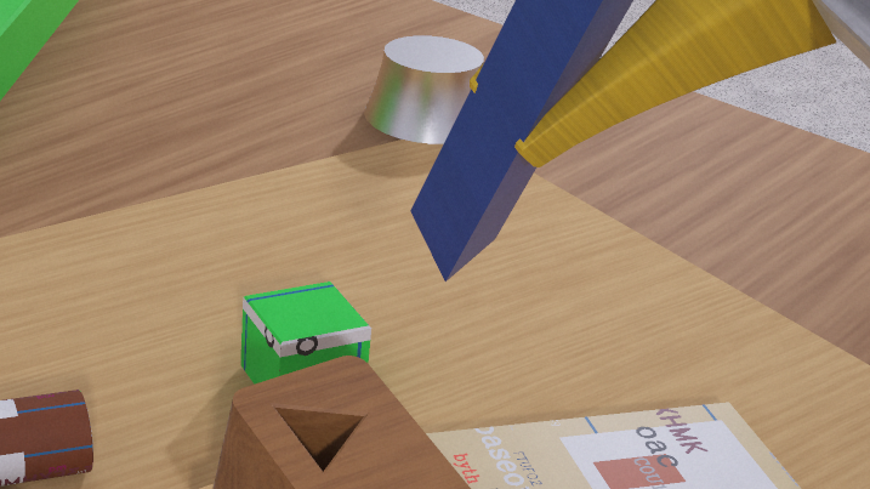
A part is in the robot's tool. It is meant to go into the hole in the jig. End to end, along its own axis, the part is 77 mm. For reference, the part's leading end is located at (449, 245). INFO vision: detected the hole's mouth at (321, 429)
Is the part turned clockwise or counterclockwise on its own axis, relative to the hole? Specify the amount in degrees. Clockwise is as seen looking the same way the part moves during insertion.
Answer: 10° clockwise

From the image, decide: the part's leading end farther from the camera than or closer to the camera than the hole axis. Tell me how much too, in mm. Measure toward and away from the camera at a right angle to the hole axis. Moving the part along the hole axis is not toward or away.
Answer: 17 mm farther

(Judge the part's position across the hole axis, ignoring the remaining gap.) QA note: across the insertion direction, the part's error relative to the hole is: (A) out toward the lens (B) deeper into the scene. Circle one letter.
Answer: B

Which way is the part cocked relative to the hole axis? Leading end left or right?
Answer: Left

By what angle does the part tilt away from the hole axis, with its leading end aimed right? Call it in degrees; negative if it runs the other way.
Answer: -7

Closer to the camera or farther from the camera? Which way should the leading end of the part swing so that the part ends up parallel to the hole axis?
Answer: Closer

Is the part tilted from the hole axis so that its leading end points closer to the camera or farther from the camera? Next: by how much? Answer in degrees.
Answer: 7° farther

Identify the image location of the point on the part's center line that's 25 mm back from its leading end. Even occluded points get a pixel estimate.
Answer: (495, 161)

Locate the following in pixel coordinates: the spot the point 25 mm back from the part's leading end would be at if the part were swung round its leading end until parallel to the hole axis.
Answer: (482, 147)

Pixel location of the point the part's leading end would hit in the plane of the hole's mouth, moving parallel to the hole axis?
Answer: (399, 396)

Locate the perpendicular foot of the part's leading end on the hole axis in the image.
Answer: (365, 275)
